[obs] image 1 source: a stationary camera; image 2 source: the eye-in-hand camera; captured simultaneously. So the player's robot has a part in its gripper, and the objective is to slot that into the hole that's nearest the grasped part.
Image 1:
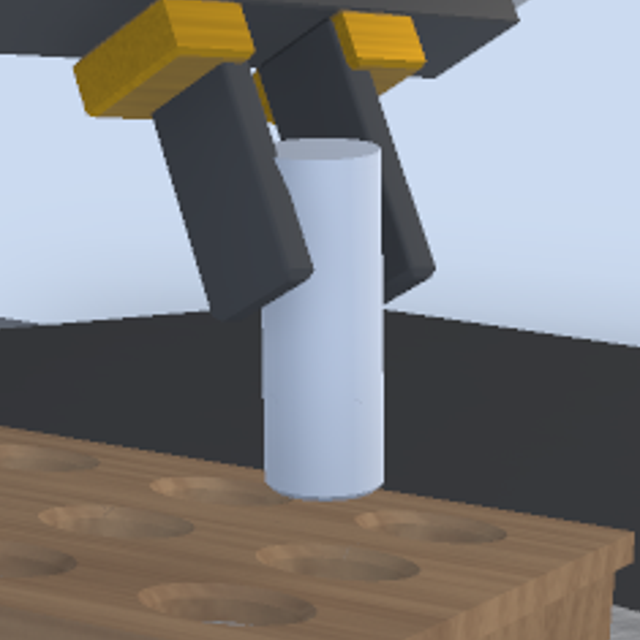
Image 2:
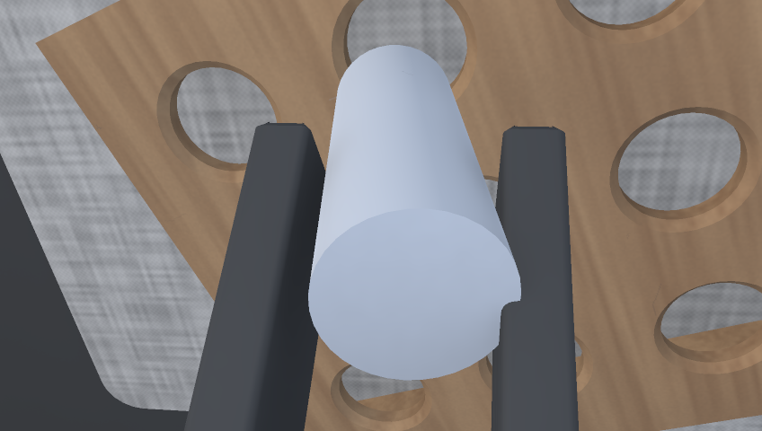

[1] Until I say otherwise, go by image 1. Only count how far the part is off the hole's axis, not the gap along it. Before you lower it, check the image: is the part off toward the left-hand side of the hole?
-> Yes

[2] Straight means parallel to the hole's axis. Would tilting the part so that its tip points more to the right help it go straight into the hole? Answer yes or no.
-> no

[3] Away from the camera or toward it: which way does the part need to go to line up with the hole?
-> toward

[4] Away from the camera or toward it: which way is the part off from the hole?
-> away

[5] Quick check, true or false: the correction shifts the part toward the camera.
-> True

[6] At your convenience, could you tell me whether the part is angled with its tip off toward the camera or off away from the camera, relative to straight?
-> Away

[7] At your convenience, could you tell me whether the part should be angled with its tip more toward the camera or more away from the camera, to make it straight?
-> Toward
